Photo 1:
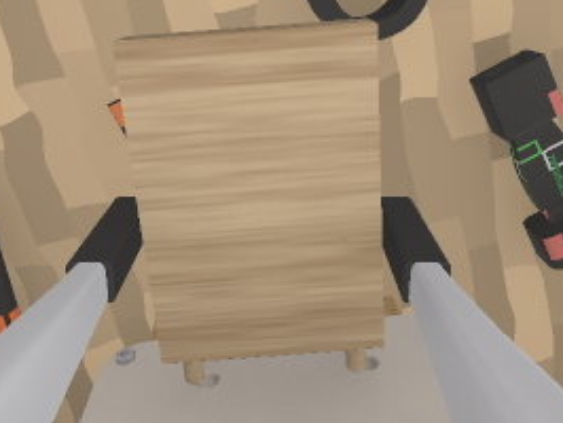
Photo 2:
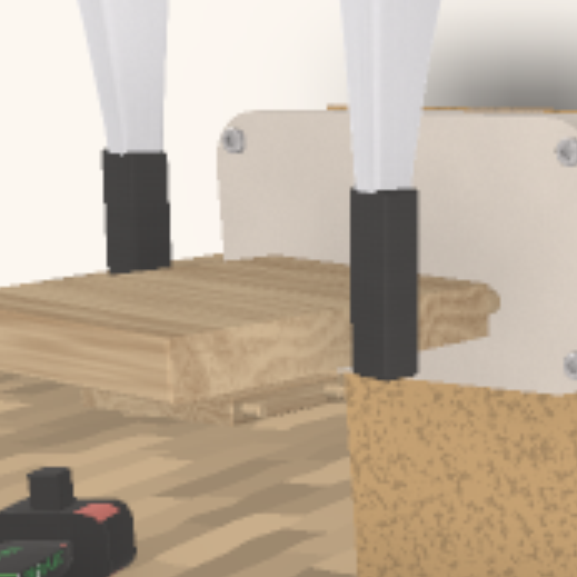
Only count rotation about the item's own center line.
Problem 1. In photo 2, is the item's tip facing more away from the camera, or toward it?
Away

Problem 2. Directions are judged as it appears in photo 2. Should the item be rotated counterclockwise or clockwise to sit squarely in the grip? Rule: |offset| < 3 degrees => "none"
none

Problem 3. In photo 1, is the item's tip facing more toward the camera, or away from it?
Away

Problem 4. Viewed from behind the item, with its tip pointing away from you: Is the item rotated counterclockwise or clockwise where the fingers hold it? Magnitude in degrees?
Counterclockwise, 1 degree
